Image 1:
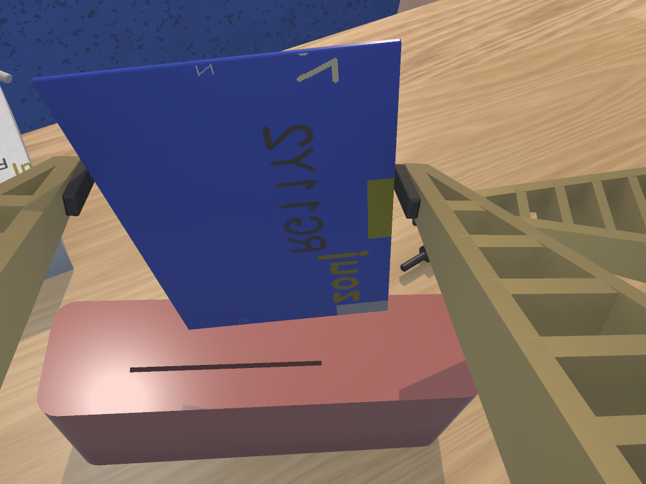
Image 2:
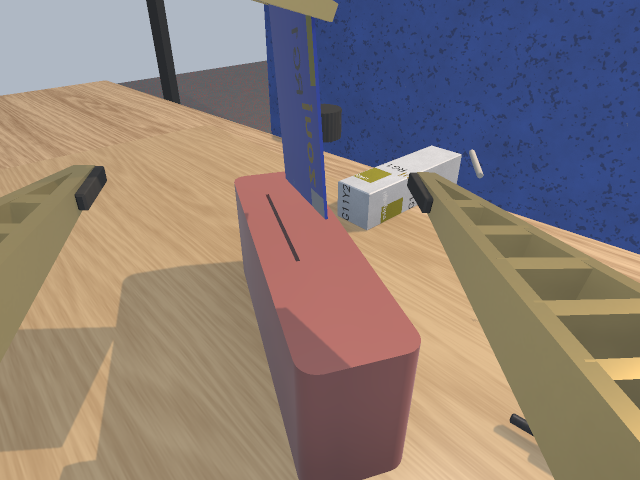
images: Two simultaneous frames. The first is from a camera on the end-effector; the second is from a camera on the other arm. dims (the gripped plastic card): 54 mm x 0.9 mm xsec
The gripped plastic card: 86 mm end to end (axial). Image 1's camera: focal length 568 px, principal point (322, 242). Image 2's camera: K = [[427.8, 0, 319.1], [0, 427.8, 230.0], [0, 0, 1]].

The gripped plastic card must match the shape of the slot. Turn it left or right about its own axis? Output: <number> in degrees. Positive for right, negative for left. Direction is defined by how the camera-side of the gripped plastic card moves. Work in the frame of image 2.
+1
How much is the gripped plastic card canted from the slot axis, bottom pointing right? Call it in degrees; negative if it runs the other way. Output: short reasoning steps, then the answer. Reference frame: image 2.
Bottom at (303, 195)
50 mm back along its center line: (289, 34)
If it were straight, that would be at (299, 34)
The difference has a component of 9.6 px left
At about 3.46 px/mm, that's 9.6 / 3.46 = 2.8 mm
Its back end leans asin(2.8 / 50) = 3° that way, so its bottom points right
=> +3
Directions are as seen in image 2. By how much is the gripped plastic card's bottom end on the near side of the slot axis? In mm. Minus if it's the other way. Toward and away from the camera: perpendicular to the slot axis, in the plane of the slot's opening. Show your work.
Image 2: bottom at (303, 195), slot at (280, 223)
Image 1: bottom at (287, 319), slot at (228, 366)
Let g be the gap along the axis, d the offset away from image 2's camera, and s the offset to the right in image 2
s ≈ 8.6 mm
In image 2 it looks 8.9 mm out along the axis: 0.87 g + 0.49 d - 0.01 s = 8.9
In image 1 it looks 16.8 mm across the axis (right is positive): -0.96 d + 0.29 s = 16.8
Solving: g = 18.7 mm, d = -14.9 mm
=> +14.9
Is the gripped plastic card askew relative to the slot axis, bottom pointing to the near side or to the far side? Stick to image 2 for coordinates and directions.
Near side
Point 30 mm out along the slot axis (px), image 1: (224, 318)
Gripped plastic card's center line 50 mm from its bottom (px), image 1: (256, 208)
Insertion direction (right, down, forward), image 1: [-0.11, 0.57, 0.81]
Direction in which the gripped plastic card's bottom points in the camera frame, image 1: [0.07, 0.55, 0.83]
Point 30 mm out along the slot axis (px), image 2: (276, 149)
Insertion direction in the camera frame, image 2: [0.00, 0.86, 0.51]
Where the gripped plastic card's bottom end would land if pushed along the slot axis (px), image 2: (304, 242)
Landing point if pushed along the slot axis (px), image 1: (284, 348)
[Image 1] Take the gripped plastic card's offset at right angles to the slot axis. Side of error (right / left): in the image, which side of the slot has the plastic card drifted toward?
Right
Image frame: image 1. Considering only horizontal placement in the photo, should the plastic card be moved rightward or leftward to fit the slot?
It should be moved leftward.
